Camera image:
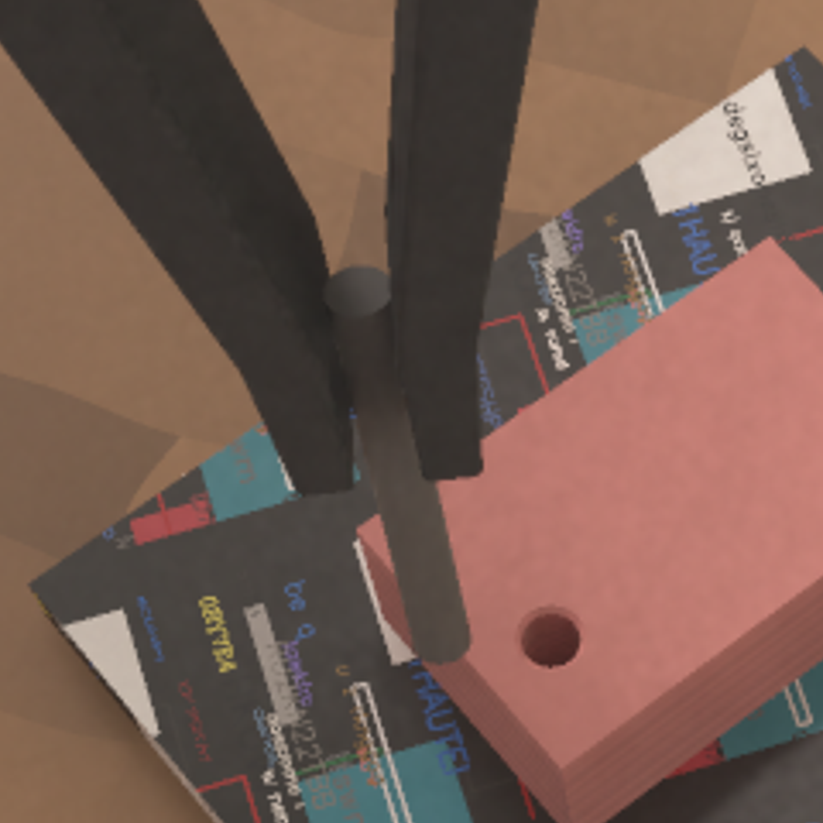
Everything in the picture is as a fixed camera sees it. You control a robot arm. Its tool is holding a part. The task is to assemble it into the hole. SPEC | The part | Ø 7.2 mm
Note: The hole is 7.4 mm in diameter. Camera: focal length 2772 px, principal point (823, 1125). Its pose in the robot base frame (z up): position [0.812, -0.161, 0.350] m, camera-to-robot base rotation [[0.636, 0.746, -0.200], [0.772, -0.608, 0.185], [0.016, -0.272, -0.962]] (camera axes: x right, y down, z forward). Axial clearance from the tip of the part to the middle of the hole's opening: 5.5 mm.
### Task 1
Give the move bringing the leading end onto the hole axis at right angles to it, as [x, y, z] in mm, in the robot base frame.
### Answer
[5.7, 11.8, 0.0]
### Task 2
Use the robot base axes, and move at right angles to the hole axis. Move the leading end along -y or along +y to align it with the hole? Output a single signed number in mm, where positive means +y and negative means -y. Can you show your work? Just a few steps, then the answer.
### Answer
Move right ≈ 13.1 mm, along [0.44, 0.90, 0.00]
Move to the far side ≈ 0.1 mm, along [-0.90, 0.44, 0.00]
y: 13.1 × 0.9 + 0.1 × 0.44 = 11.8 mm
=> 11.8
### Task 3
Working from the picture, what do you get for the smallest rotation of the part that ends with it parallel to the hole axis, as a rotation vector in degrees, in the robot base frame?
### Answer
[5, 10, 0]
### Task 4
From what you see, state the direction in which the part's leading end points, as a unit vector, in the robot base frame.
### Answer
[0.18, -0.09, -0.98]
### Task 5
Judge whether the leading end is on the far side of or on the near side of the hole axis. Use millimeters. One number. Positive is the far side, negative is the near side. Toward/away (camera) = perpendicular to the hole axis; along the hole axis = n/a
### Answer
-0.1
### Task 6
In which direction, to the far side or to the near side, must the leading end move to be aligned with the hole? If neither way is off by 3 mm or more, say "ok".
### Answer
ok
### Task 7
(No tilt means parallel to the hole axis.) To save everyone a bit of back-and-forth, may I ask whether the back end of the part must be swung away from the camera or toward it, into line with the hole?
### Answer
Toward
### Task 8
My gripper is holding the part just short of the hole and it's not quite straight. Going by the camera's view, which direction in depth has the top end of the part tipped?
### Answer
Away from the camera
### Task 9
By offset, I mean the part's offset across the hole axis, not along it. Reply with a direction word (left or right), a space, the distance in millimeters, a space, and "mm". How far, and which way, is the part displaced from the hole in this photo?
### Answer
left 13.1 mm
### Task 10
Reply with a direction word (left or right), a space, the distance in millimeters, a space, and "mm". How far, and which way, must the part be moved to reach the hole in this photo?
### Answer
right 13.1 mm
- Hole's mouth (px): (550, 638)
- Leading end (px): (442, 640)
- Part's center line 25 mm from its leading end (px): (410, 506)
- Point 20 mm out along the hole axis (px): (537, 563)
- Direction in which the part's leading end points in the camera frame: [0.03, 0.46, 0.89]
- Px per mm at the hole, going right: 8.0
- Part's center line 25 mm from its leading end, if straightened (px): (417, 543)
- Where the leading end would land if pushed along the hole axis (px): (447, 660)
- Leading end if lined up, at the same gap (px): (547, 618)
